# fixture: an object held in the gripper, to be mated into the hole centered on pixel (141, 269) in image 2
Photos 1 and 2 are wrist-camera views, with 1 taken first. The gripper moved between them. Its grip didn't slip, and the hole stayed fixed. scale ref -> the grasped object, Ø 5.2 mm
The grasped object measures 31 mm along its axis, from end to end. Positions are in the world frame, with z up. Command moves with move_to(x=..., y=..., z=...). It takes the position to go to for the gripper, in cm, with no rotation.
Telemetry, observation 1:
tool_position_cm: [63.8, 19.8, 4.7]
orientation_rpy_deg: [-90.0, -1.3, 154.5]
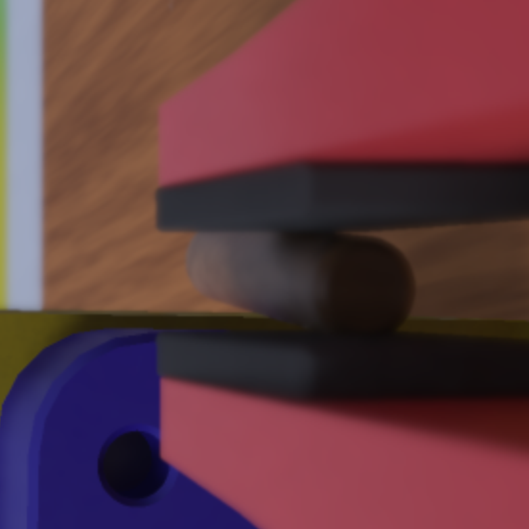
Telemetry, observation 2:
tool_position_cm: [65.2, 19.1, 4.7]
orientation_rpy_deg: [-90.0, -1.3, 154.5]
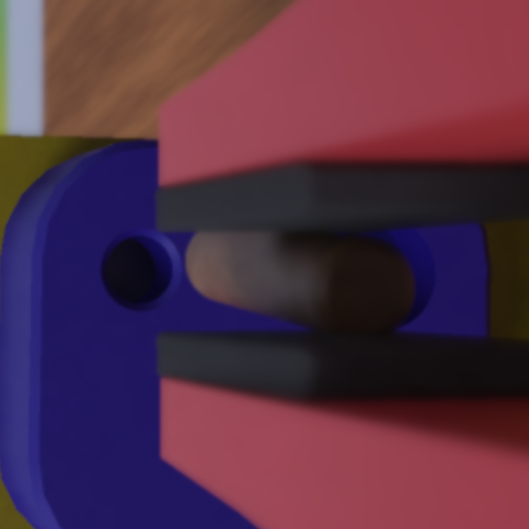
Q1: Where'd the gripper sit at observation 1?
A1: [63.8, 19.8, 4.7]
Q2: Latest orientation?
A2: [-90.0, -1.3, 154.5]
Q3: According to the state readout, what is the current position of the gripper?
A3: [65.2, 19.1, 4.7]
